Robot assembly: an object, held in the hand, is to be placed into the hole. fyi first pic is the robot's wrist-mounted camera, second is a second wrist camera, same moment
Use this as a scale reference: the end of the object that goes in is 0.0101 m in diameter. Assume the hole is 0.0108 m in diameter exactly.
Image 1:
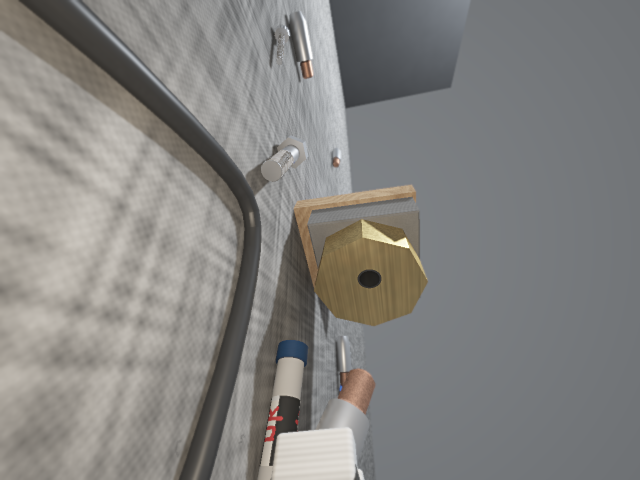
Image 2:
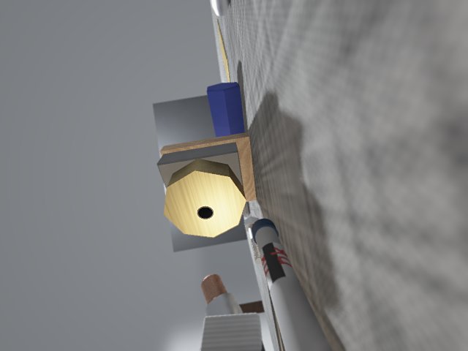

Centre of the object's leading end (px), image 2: (209, 279)
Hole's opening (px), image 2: (205, 212)
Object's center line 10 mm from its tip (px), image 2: (217, 297)
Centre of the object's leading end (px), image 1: (363, 375)
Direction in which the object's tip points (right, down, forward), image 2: [-0.46, -0.38, 0.80]
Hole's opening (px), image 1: (369, 279)
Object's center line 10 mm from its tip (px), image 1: (352, 401)
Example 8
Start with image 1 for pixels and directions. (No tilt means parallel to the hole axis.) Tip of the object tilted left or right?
Right
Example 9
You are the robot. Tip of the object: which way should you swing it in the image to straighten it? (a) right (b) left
b
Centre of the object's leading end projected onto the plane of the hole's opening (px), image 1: (360, 280)
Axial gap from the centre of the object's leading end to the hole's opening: 55 mm
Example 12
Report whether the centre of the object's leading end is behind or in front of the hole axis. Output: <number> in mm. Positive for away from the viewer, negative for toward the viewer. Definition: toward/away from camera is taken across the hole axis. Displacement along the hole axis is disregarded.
1
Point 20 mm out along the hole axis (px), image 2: (203, 232)
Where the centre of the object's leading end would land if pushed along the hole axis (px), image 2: (212, 211)
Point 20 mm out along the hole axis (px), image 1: (371, 305)
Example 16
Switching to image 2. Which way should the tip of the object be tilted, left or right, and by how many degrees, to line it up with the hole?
Right, 21.2 degrees
